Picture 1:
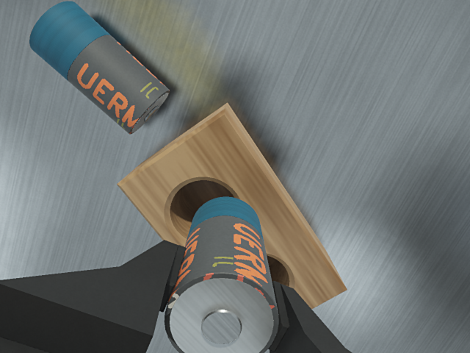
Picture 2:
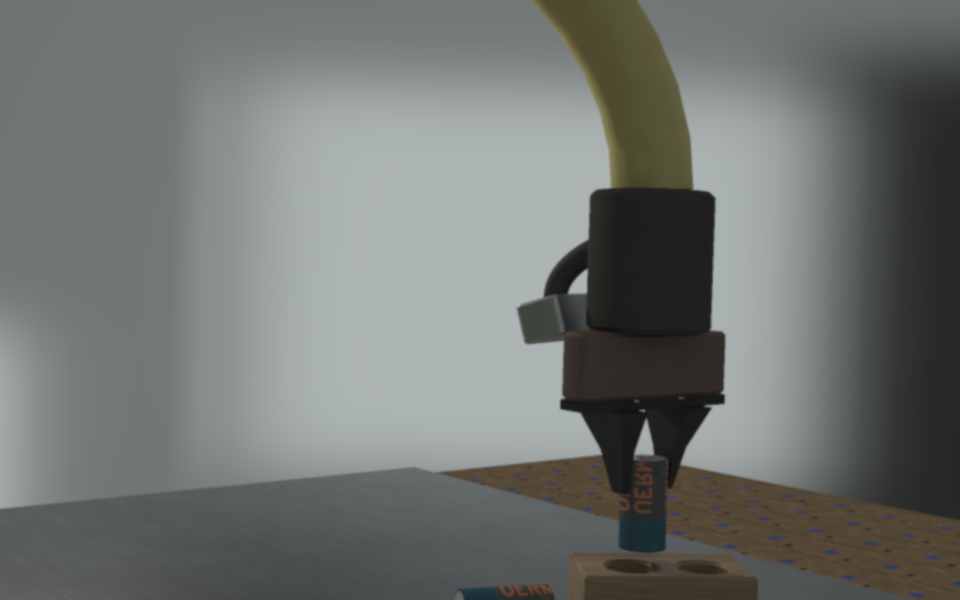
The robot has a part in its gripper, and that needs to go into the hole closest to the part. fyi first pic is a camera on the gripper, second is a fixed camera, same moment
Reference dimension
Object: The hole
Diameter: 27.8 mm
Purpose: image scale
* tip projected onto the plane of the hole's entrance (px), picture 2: [641, 563]
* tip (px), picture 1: [226, 229]
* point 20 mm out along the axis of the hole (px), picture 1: [198, 238]
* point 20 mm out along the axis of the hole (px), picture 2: [632, 529]
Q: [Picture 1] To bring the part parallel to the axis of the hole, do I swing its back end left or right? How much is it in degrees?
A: 0°
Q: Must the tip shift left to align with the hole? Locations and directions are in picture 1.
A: yes
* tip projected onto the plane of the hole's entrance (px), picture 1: [226, 219]
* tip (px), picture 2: [642, 547]
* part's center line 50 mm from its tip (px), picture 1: [221, 324]
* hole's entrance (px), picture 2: [631, 566]
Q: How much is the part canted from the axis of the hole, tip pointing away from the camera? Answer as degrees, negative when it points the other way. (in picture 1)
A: 1
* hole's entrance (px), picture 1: [203, 215]
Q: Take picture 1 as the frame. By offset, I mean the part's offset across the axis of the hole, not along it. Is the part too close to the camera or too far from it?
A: Too far
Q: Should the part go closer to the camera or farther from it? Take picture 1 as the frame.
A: Closer
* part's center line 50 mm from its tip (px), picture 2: [644, 457]
